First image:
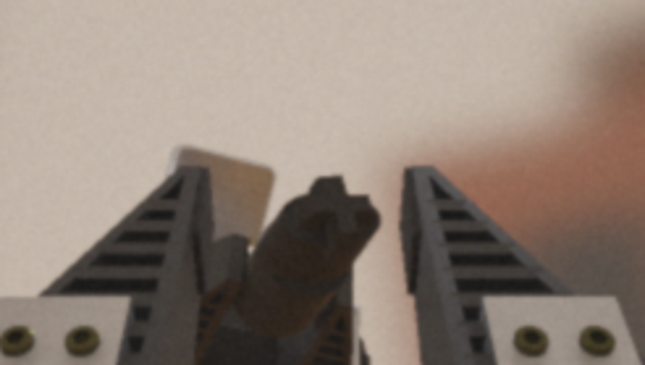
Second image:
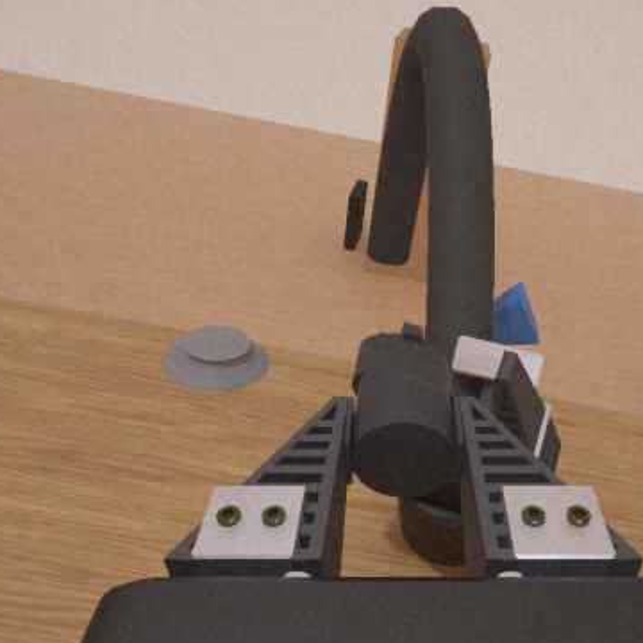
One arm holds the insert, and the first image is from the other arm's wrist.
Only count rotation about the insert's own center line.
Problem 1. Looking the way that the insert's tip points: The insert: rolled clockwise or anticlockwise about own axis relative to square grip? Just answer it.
Clockwise
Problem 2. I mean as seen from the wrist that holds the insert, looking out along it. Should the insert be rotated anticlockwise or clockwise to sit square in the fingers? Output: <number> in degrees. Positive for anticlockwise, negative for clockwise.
17
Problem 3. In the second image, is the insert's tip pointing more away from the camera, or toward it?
Away
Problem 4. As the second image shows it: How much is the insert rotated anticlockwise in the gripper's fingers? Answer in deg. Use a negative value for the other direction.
-17
